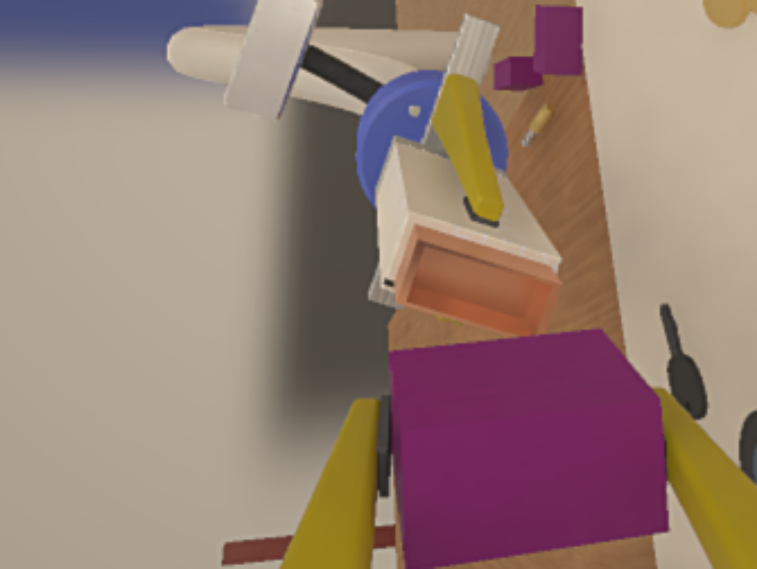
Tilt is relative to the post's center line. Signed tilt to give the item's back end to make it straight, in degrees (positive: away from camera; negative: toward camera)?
+3.9°
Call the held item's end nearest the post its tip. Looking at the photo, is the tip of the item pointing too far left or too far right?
It's pointing too far left.
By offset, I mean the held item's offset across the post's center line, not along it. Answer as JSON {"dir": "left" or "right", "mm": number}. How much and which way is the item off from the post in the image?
{"dir": "left", "mm": 3.0}
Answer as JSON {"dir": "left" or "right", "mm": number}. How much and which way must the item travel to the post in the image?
{"dir": "right", "mm": 3.0}
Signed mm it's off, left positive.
3.0 mm
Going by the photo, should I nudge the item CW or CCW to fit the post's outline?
Nudge it 21.0° CW.
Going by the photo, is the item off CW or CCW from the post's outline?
It's off 21.0° CCW.
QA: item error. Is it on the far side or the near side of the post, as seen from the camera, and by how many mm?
Far side, 1.1 mm
